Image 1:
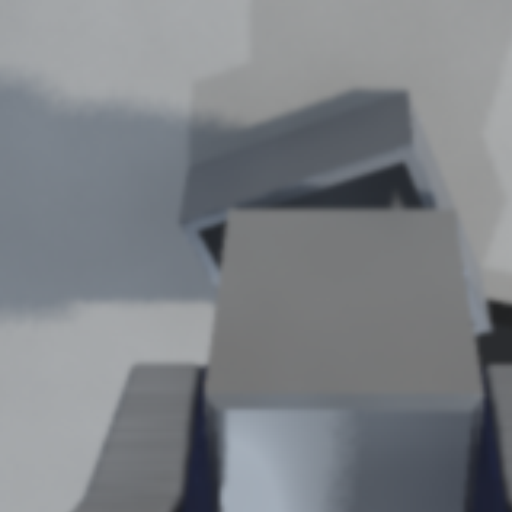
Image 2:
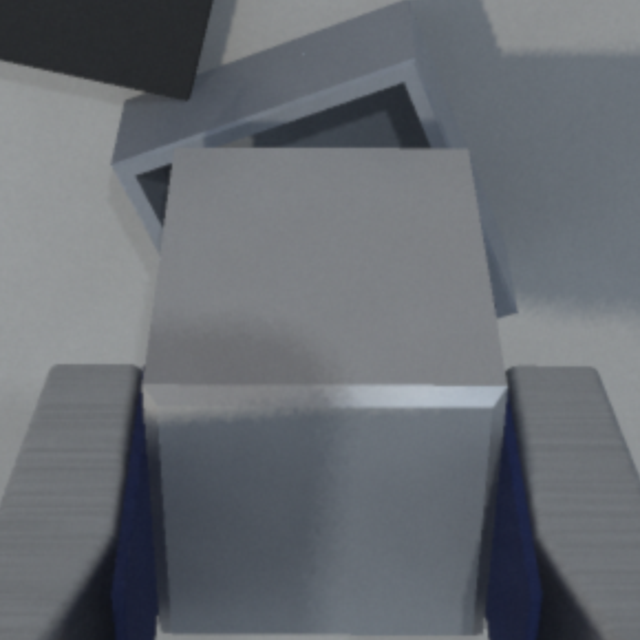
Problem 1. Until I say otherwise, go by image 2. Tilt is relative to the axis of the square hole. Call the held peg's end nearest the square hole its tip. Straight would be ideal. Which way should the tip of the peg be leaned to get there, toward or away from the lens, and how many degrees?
Away from the lens, 2°
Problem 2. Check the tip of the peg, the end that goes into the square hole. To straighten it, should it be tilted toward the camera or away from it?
Away from it
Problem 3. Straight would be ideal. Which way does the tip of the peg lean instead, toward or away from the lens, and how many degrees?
Toward the lens, 2°
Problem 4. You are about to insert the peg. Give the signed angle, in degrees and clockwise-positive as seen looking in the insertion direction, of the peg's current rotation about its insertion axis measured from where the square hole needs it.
+22°
